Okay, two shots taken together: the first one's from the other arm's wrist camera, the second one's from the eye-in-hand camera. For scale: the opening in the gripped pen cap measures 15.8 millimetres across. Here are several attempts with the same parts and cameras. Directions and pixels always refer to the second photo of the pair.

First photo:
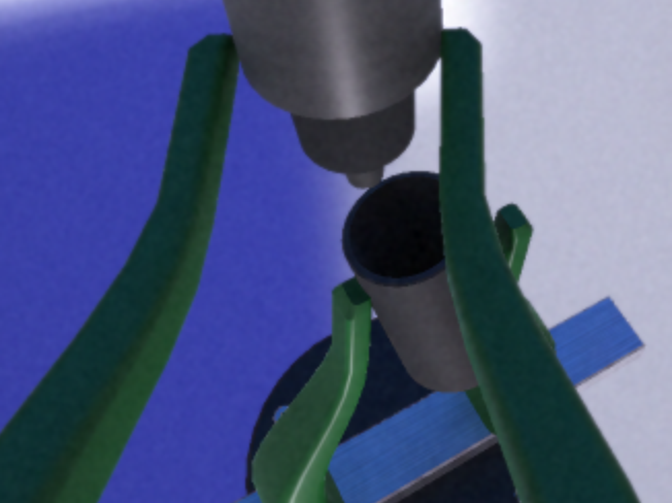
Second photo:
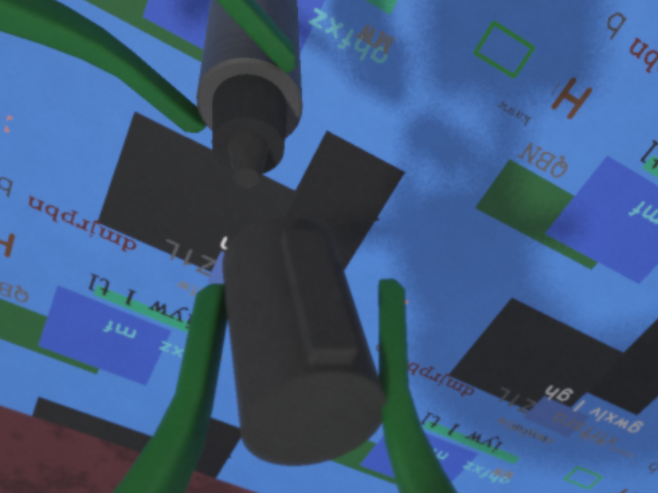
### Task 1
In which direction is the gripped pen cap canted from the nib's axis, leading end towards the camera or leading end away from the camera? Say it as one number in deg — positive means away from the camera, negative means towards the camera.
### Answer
7
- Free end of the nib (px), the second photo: [247, 178]
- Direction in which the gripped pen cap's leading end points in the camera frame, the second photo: [-0.29, -0.64, 0.71]

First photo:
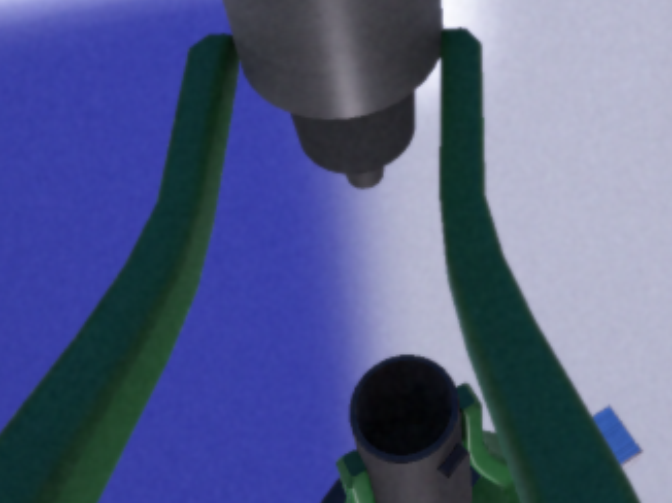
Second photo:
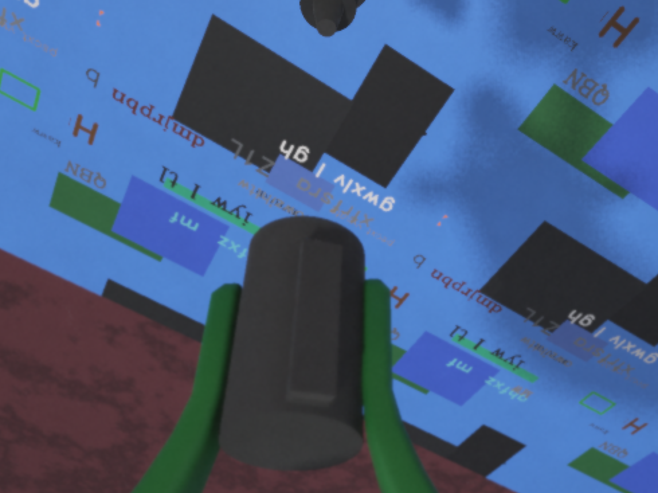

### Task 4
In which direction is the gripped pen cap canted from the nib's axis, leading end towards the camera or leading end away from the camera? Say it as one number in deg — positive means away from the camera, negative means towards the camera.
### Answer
0
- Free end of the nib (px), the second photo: [326, 28]
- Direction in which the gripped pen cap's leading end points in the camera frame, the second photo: [-0.05, -0.79, 0.61]

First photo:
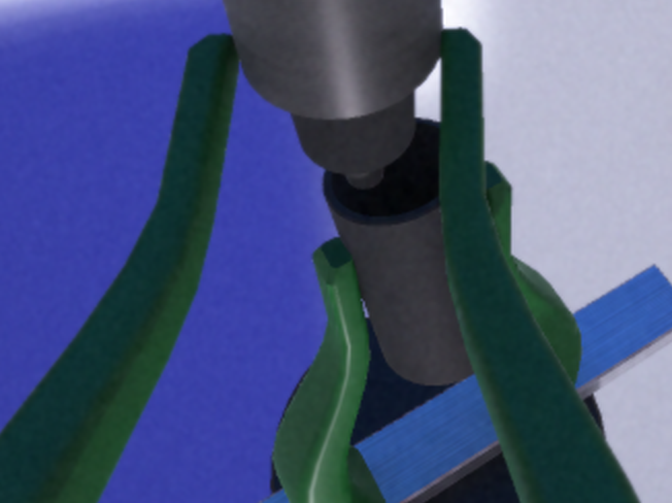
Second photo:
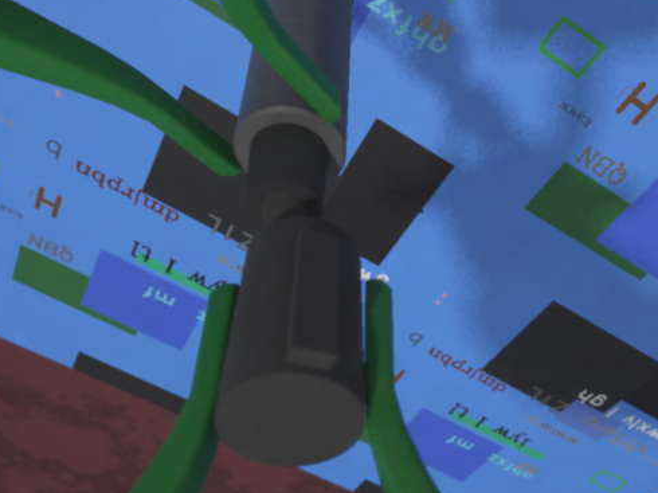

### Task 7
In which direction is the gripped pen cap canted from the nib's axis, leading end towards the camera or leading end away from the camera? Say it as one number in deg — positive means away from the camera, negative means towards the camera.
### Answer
13
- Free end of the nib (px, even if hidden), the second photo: [278, 246]
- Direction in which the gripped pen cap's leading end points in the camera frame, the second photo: [-0.09, -0.64, 0.76]

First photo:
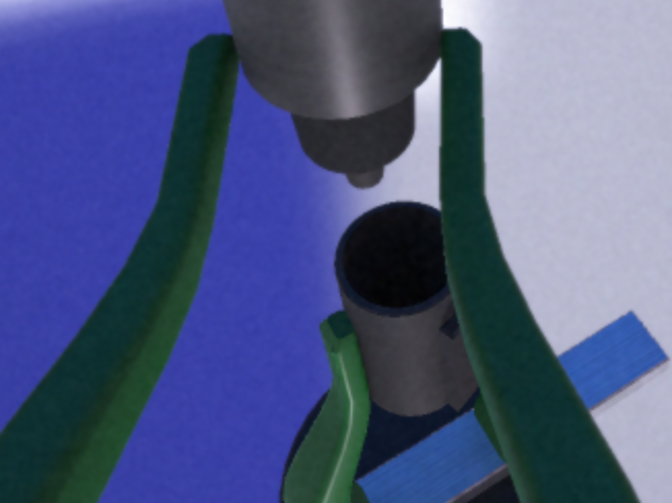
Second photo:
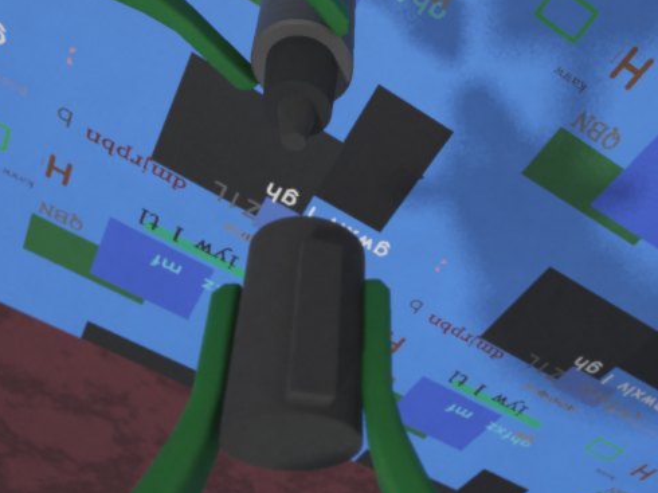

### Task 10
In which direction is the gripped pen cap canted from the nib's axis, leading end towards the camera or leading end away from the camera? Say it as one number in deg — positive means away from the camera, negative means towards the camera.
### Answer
0
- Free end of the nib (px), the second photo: [293, 141]
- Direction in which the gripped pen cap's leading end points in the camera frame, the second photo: [-0.05, -0.79, 0.61]

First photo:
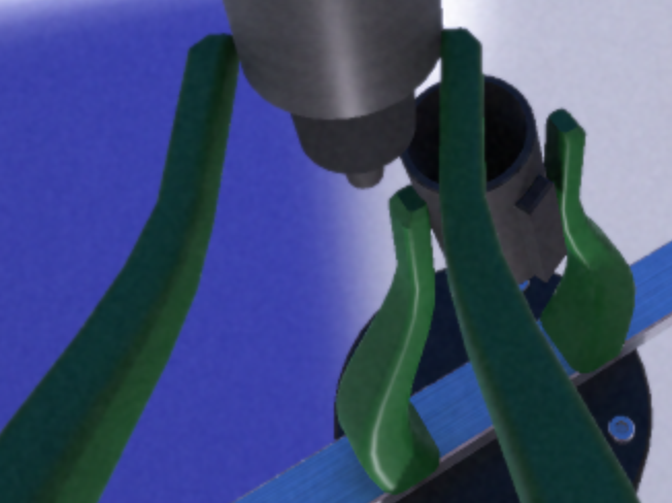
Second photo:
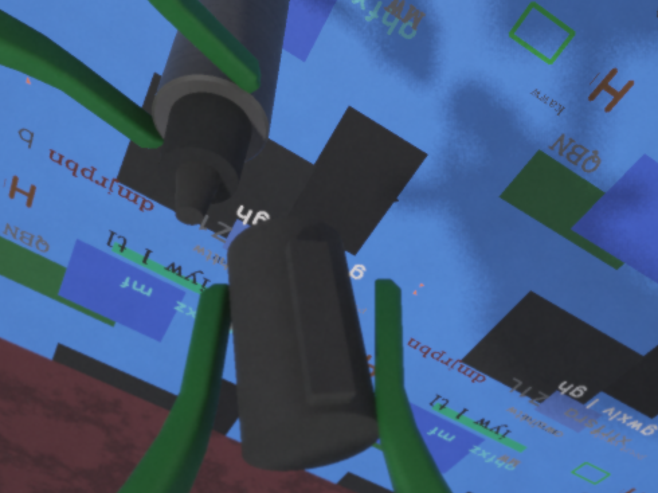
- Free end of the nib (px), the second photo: [189, 216]
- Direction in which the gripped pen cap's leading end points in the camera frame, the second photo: [-0.23, -0.80, 0.55]
